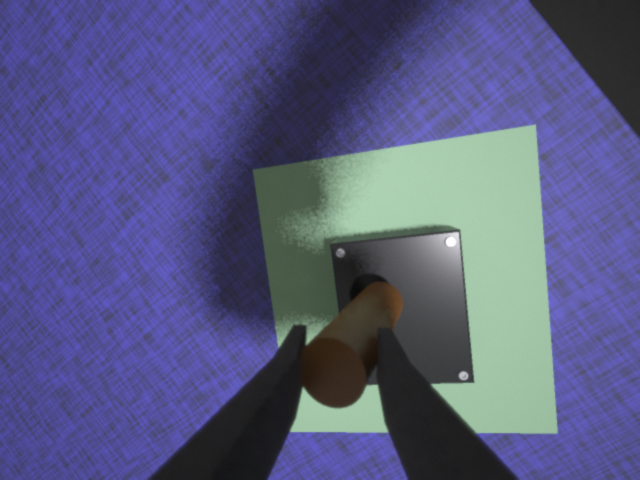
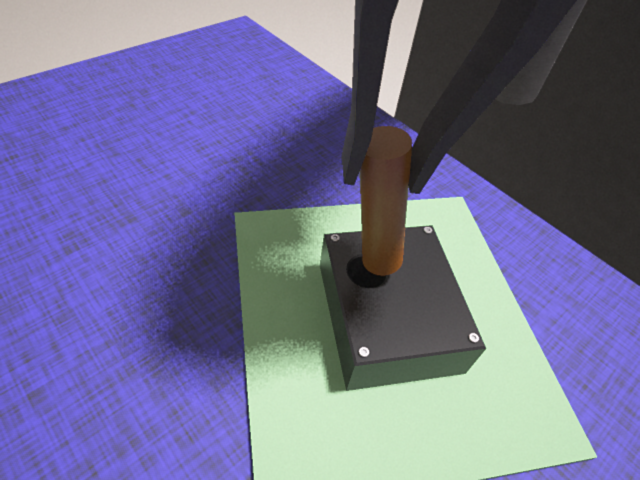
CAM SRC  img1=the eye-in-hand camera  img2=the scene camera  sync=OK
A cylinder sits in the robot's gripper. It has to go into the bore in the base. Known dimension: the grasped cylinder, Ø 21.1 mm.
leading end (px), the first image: (381, 302)
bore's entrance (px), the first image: (370, 294)
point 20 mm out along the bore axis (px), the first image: (368, 305)
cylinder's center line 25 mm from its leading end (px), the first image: (370, 317)
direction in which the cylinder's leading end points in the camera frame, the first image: [0.35, -0.09, 0.93]
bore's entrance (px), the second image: (367, 270)
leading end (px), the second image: (382, 258)
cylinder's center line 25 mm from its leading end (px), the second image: (383, 227)
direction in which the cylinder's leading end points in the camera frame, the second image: [0.09, 0.64, 0.76]
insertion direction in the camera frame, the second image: [-0.08, 0.64, 0.77]
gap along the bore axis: 11.8 mm
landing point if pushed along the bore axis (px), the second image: (378, 271)
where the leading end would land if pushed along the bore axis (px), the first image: (381, 295)
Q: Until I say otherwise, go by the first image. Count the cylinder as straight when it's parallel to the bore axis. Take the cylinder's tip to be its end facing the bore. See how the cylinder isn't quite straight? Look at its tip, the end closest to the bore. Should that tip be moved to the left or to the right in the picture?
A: Left
